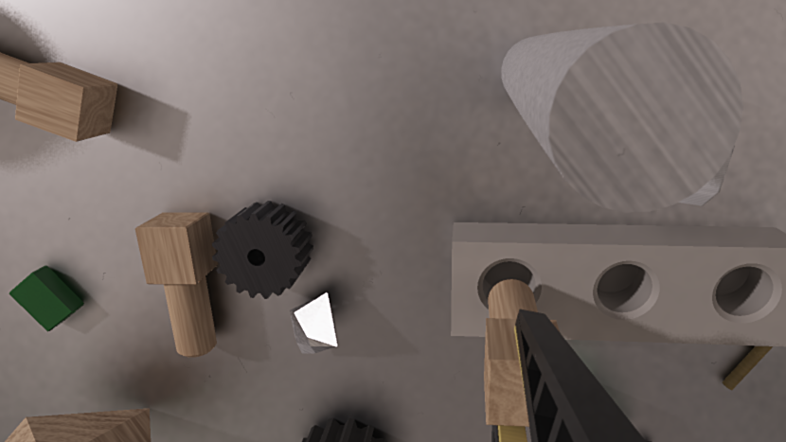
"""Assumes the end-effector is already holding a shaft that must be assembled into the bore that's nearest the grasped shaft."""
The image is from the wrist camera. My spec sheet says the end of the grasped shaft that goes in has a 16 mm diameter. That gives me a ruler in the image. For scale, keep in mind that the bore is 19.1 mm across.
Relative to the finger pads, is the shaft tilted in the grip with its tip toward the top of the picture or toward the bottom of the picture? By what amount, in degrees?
0 degrees
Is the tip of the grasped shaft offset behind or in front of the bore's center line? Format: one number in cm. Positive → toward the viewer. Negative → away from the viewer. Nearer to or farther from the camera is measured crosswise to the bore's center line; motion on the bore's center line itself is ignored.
-0.2
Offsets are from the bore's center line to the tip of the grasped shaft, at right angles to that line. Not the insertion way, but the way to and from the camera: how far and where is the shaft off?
2 mm too far from the camera
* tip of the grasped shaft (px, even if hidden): [510, 297]
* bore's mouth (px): [509, 287]
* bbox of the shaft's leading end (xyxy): [493, 282, 527, 312]
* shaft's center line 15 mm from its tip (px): [513, 317]
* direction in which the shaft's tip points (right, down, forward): [0.08, -0.34, 0.94]
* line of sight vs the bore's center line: 25 degrees
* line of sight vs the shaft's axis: 26 degrees
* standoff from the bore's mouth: 0.5 cm
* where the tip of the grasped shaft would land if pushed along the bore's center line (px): [509, 292]
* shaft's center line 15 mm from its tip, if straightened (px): [513, 317]
